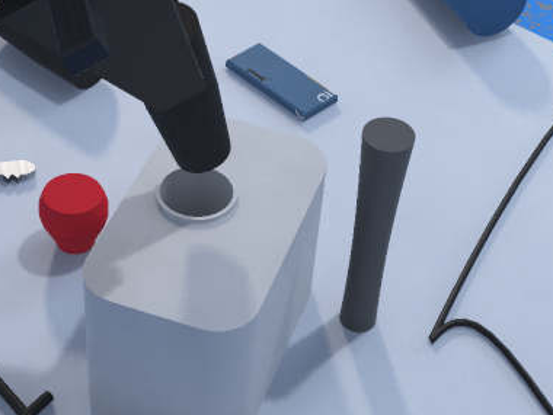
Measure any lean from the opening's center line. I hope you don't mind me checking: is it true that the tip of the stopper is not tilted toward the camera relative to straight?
Yes
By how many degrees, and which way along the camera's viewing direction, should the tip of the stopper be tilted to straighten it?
6° toward the camera
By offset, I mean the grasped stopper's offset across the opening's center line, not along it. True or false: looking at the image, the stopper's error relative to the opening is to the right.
True
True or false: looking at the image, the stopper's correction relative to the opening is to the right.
False
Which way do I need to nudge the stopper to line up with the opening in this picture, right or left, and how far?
Left, 1 mm
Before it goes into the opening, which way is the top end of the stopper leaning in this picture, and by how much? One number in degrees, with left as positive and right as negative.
16°
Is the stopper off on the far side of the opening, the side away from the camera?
Yes
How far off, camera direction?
1 mm too far from the camera.
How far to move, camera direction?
1 mm toward the camera.
